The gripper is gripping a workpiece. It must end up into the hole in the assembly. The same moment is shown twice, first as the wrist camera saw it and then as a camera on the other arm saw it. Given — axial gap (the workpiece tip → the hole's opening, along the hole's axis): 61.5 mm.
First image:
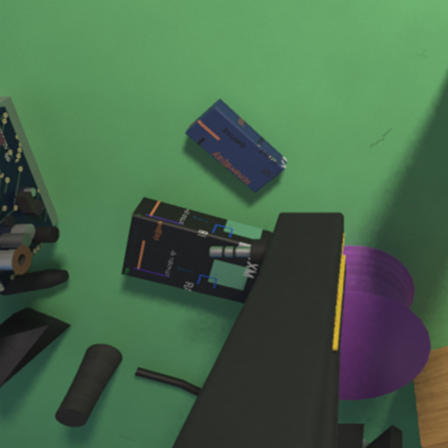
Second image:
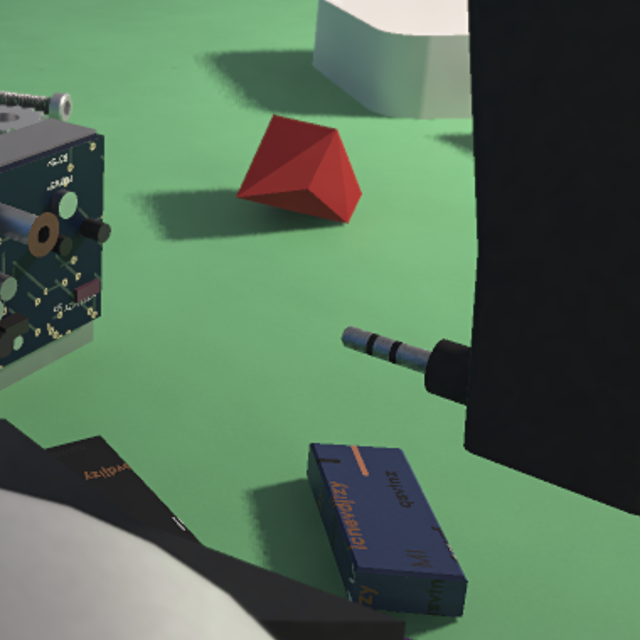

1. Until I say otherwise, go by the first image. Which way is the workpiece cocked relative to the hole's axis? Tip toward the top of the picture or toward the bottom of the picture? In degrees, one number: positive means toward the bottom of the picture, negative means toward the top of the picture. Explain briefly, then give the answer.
Tip at (210, 251)
10 mm back along its center line: (241, 251)
If it were straight, that would be at (241, 250)
The difference has a component of 0.8 px toward the bottom of the picture
At about 3.11 px/mm, that's 0.8 / 3.11 = 0.3 mm
Its tail end leans asin(0.3 / 10) = 2° that way, so its tip points toward the top of the picture
Answer: -2
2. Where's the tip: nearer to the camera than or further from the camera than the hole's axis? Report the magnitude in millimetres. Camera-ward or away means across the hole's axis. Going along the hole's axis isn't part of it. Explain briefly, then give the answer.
The first image: tip at (210, 251), hole at (21, 259)
The second image: tip at (345, 335), hole at (43, 234)
Let g be the gap along the axis, d the offset away from the first image's camera, and s the offset downward in the first image
s ≈ -1.1 mm
In the first image it looks 50.1 mm out along the axis: 0.83 g + 0.56 d = 50.1
In the second image it looks -1.7 mm across the axis (down is positive): 0.99 d - 0.17 s = -1.7
Solving: g = 61.6 mm, d = -1.9 mm
Answer: 1.9 mm nearer
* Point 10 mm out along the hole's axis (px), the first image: (53, 259)
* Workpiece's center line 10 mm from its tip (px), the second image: (409, 356)
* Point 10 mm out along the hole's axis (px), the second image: (82, 249)
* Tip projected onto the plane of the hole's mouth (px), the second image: (50, 228)
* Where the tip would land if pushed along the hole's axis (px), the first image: (18, 256)
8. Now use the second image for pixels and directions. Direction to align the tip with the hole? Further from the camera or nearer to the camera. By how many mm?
1.4 mm nearer
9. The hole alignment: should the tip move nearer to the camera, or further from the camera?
Nearer
